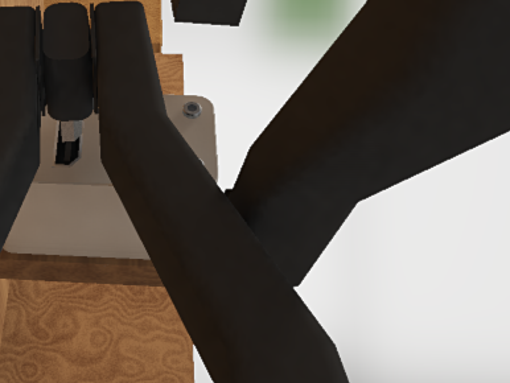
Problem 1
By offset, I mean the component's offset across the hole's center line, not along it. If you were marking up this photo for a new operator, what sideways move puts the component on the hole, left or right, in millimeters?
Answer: Left, 1 mm

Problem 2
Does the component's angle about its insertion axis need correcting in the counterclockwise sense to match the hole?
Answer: No.

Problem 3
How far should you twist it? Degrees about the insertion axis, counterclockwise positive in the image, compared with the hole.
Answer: -5.2
